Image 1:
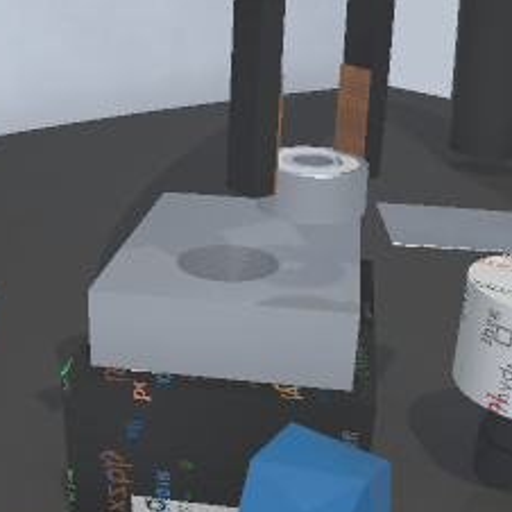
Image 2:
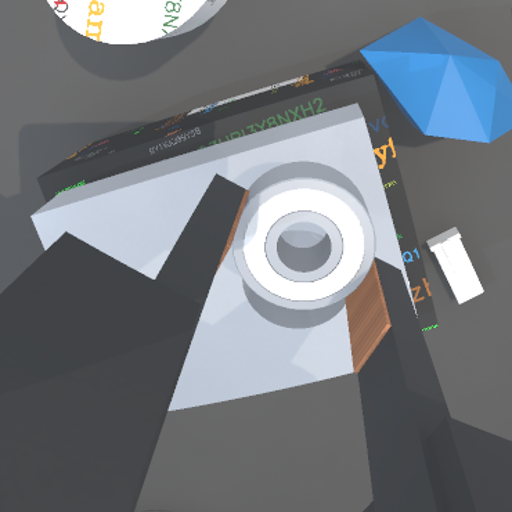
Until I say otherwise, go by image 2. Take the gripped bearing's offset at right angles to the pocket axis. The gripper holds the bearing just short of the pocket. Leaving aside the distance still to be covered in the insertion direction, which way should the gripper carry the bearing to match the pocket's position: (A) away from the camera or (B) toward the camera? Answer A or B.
A

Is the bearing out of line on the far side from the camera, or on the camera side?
On the camera side, 24.6 mm.
